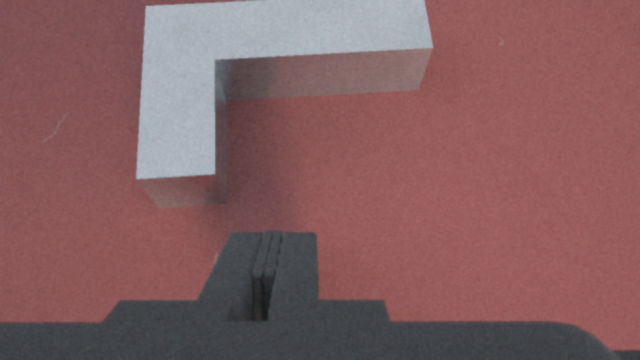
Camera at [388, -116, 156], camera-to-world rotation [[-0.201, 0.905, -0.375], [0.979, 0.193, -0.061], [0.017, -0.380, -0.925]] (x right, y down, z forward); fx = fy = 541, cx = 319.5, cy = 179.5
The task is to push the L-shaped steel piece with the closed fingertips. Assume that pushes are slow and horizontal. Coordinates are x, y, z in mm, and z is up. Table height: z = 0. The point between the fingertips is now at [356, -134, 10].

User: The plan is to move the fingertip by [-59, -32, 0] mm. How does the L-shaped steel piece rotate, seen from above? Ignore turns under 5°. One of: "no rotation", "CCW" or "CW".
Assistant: CW

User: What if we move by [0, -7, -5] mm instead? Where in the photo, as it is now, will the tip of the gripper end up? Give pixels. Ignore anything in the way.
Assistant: [250, 262]

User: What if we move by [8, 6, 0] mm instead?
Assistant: [287, 297]
